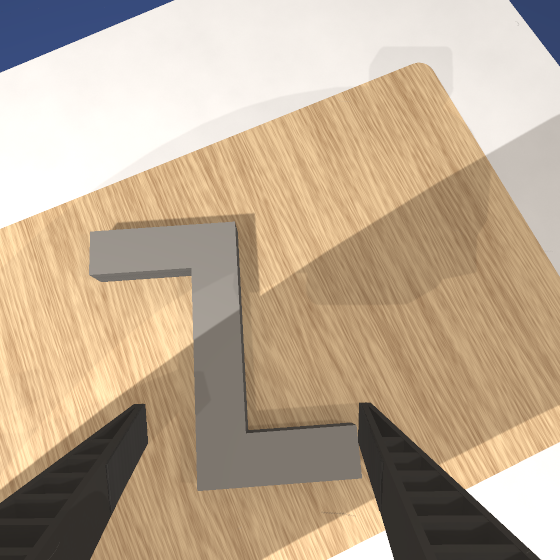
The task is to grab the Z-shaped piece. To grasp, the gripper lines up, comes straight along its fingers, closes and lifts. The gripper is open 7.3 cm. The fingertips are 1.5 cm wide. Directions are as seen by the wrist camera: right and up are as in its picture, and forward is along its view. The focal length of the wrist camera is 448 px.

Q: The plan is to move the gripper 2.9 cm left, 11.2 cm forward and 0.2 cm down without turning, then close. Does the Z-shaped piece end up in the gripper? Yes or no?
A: Yes
